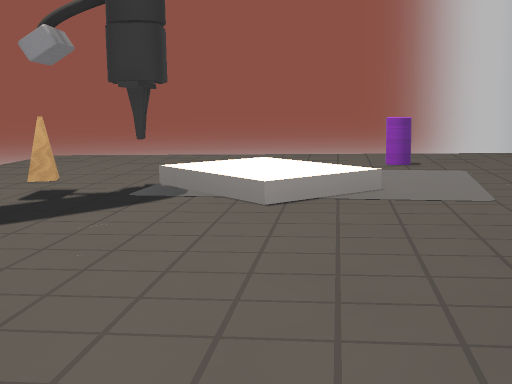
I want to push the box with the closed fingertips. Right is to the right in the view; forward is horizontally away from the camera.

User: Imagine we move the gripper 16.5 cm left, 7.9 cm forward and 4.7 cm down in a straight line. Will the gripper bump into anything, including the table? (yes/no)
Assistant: yes
